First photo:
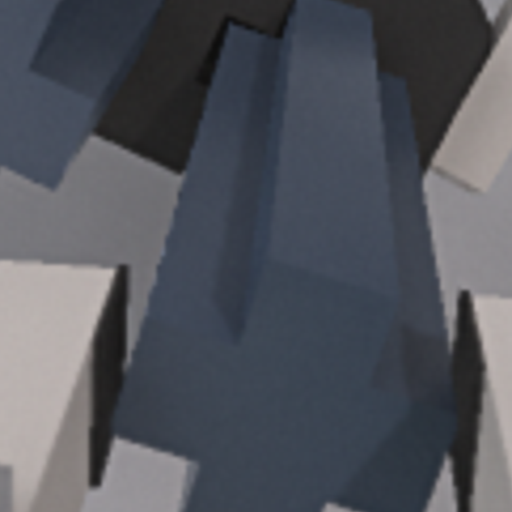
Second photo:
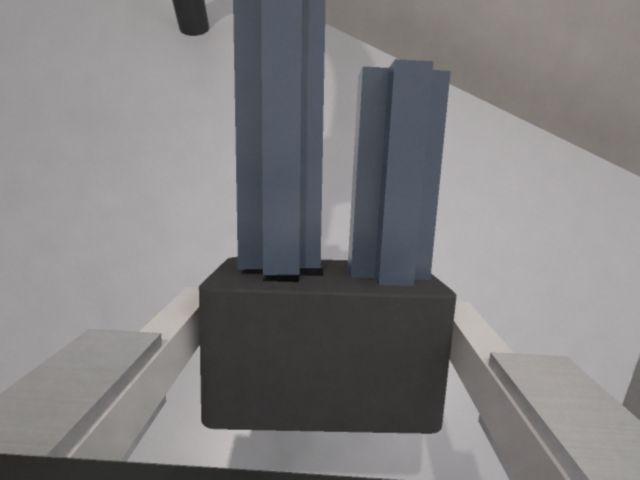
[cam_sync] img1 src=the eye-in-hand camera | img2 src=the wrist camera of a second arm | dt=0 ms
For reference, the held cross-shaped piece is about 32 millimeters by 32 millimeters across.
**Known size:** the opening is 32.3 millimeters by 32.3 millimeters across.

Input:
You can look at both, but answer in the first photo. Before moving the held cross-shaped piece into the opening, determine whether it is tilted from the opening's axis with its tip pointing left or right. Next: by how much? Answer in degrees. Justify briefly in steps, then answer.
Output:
Tip at [306, 86]
50 mm back along its center line: [299, 180]
If it were straight, that would be at [295, 172]
The difference has a component of 4.6 px right
At about 7.0 px/mm, that's 4.6 / 7.0 = 0.7 mm
Its tail end leans asin(0.7 / 50) = 1° that way, so its tip points left
So: Left, 1 degree
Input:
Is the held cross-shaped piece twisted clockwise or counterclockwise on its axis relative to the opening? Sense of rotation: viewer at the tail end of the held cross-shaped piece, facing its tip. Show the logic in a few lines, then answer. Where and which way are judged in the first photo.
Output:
Across its tip, its midline runs from [218, 58] to [393, 113]
Matched to the opening, that would run from [223, 47] to [388, 125]
So it's rolled about 8° counterclockwise
So: Counterclockwise
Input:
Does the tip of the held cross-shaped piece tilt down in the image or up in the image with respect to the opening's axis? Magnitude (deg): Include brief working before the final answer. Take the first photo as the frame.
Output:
Tip at [306, 86]
50 mm back along its center line: [299, 180]
If it were straight, that would be at [295, 172]
The difference has a component of 8.3 px down in the image
At about 6.75 px/mm, that's 8.3 / 6.75 = 1.2 mm
Its tail end leans asin(1.2 / 50) = 1° that way, so its tip points up in the image
So: Up, 1 degree
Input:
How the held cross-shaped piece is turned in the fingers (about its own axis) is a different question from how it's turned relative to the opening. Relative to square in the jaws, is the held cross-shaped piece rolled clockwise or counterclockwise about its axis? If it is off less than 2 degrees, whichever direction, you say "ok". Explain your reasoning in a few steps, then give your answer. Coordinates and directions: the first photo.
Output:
Across its tip, its midline runs from [218, 58] to [393, 113]
Square in the fingers, that would run from [215, 80] to [397, 92]
So it's rolled about 14° clockwise
So: Clockwise
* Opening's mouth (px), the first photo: [292, 86]
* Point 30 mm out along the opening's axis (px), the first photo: [284, 133]
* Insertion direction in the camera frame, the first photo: [0.07, -0.23, 0.97]
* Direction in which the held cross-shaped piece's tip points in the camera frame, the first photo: [0.06, -0.25, 0.97]
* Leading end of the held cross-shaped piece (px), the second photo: [279, 264]
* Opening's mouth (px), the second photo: [284, 270]
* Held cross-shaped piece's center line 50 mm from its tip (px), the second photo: [279, 137]
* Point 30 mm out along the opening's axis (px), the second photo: [285, 197]
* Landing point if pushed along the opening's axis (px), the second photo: [279, 271]
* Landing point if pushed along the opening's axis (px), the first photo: [306, 82]
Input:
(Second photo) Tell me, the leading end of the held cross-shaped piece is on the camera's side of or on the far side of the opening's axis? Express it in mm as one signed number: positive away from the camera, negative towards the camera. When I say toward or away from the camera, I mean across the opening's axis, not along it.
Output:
-1.7
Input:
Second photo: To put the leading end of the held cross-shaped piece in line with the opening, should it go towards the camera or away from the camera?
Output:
Away
